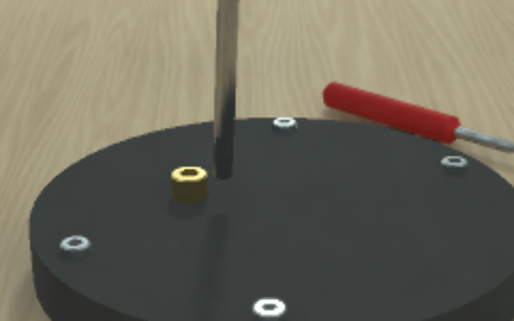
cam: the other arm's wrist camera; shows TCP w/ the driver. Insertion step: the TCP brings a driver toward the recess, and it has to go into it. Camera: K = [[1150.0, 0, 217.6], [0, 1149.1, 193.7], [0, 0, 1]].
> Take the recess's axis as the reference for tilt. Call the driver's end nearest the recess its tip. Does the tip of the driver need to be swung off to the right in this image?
Yes.
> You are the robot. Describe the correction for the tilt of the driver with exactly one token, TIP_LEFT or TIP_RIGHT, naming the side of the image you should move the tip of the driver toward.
TIP_RIGHT
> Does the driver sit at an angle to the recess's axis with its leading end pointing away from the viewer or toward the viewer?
Away
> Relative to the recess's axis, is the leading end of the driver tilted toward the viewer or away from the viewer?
Away
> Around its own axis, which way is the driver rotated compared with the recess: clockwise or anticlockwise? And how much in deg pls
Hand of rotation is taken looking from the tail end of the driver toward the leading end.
Hard to tell from this view: somewhere between 36° clockwise and 12° anticlockwise. A closer look or another angle would help.
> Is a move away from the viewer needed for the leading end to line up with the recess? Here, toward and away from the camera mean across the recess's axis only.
Yes
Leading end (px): (222, 175)
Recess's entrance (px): (189, 173)
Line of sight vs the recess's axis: 66°
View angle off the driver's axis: 63°
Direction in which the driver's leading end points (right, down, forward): [-0.03, 0.88, 0.47]
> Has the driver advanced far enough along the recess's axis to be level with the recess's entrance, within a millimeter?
Yes
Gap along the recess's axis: 0 mm
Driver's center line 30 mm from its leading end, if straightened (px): (220, 42)
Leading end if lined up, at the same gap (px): (189, 172)
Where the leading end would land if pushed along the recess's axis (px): (222, 176)
